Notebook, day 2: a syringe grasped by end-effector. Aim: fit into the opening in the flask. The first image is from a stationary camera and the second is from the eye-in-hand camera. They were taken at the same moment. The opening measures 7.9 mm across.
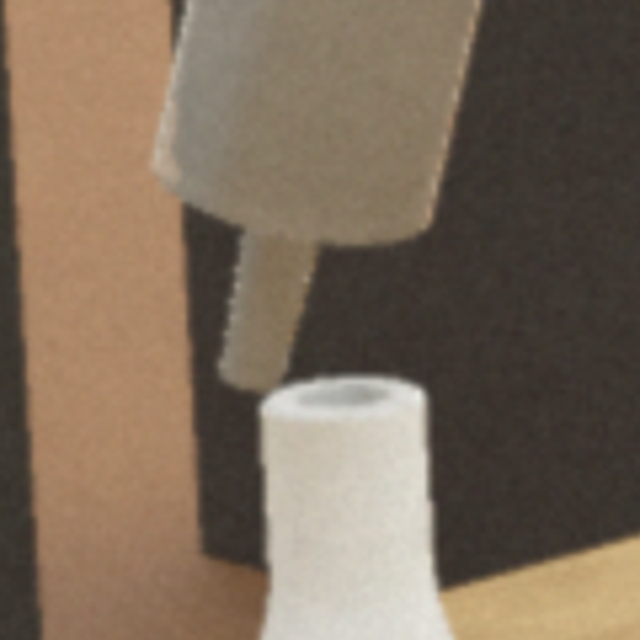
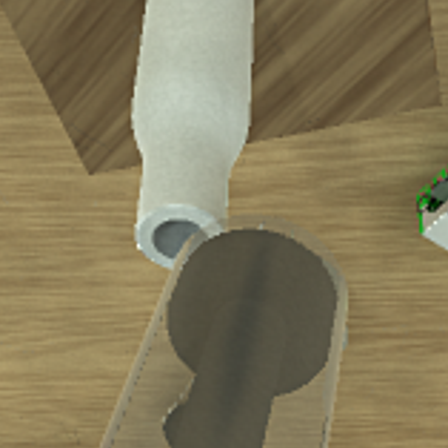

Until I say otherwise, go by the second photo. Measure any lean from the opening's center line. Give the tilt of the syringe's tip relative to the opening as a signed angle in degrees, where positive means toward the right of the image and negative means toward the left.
+8.1°
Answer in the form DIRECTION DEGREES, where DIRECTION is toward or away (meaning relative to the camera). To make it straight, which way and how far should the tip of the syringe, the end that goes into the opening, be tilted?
toward 14.8
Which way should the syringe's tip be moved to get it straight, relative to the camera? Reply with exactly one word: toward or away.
toward
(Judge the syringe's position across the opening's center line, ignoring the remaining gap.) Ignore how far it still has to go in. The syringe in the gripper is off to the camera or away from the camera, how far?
To the camera, 8 mm.
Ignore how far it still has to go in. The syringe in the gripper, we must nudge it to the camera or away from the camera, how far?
Away from the camera, 8 mm.
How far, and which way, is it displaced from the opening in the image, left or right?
13 mm right
